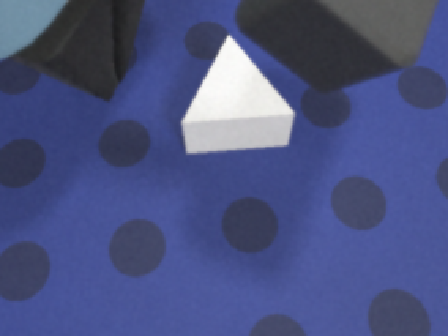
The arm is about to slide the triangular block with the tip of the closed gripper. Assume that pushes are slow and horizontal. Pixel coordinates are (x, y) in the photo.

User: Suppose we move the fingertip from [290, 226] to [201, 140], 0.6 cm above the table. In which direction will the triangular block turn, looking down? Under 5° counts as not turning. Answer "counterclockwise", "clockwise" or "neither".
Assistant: clockwise
